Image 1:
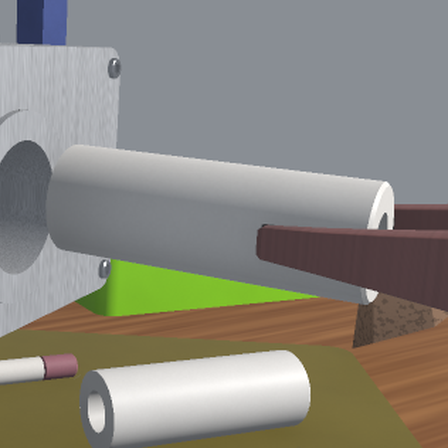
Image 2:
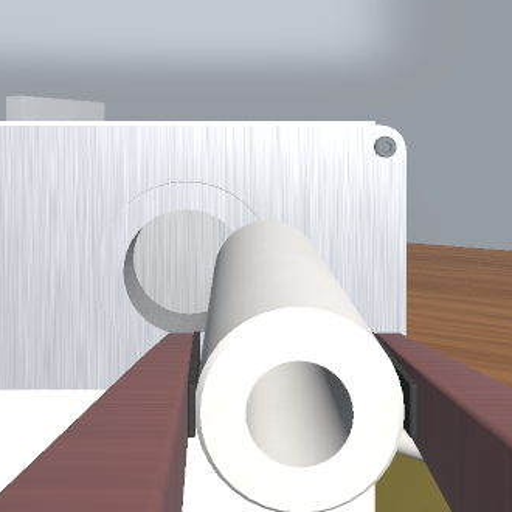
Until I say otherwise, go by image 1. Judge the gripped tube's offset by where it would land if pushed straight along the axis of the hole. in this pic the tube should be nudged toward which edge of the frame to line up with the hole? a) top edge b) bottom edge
b
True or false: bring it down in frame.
True
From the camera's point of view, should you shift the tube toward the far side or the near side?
The near side
